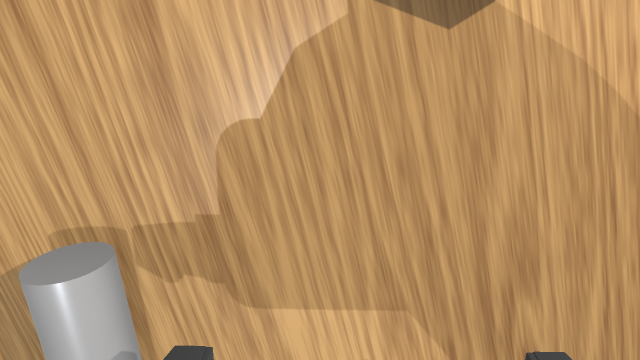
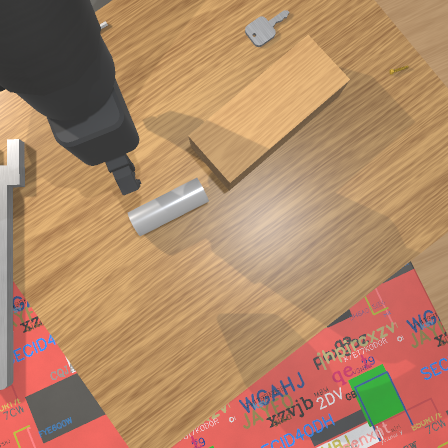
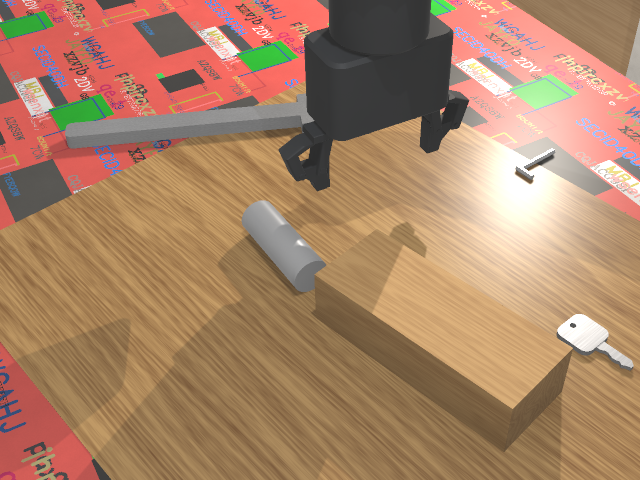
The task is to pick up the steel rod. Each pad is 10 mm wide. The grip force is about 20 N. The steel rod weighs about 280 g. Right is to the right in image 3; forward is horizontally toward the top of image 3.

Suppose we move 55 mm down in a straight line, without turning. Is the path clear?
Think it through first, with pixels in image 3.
Path of the gripper's tip: [375, 166] to [374, 224]
Height above the table: 35 mm to -20 mm
After 36 mm, a finger hits the table at [418, 184].
Answer: No.
